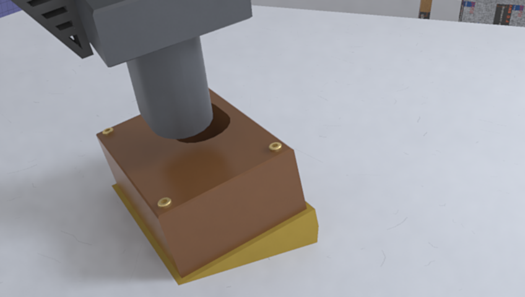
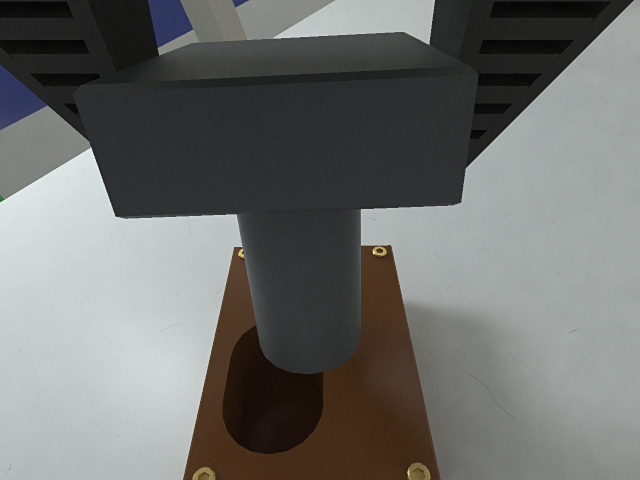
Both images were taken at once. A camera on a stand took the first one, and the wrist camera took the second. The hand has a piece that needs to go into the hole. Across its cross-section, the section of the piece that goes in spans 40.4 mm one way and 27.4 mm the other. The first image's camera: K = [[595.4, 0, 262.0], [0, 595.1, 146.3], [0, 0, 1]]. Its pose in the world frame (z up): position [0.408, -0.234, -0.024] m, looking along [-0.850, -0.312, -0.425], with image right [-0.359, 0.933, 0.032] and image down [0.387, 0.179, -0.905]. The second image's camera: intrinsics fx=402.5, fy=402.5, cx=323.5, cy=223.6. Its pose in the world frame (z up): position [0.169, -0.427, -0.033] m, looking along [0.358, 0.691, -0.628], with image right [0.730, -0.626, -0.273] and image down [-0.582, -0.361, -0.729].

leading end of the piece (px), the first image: (175, 111)
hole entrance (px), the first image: (195, 121)
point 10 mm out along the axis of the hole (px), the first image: (189, 103)
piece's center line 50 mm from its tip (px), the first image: (153, 8)
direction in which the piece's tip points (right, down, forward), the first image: [0.08, 0.75, 0.65]
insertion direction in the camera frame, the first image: [0.21, 0.82, 0.53]
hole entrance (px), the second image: (275, 377)
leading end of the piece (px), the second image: (311, 315)
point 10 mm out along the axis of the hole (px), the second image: (272, 358)
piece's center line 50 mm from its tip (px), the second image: (296, 147)
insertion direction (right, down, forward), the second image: [0.00, 0.76, 0.65]
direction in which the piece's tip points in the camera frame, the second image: [0.05, 0.87, 0.50]
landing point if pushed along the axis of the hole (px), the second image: (312, 345)
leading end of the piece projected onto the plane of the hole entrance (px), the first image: (184, 138)

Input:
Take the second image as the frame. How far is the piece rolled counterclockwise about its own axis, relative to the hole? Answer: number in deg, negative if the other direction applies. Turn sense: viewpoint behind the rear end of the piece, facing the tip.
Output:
-1.0

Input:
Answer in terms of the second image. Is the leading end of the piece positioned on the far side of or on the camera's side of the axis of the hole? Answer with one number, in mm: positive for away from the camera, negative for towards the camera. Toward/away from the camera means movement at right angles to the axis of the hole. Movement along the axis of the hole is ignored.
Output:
9.2

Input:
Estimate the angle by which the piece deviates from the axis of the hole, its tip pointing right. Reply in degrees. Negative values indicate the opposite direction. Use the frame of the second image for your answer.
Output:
1.3

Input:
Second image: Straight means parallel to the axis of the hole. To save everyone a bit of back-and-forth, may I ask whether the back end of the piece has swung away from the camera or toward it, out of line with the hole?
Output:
Away

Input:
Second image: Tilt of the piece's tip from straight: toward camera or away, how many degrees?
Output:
Toward, 10.7°

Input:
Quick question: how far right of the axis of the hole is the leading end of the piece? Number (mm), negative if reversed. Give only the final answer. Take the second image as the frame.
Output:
11.8

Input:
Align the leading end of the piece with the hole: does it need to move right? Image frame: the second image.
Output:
no

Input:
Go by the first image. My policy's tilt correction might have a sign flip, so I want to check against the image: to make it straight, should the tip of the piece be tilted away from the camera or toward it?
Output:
The tip should be tilted toward the camera.

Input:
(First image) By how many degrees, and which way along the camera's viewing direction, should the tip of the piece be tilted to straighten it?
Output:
9.5° toward the camera
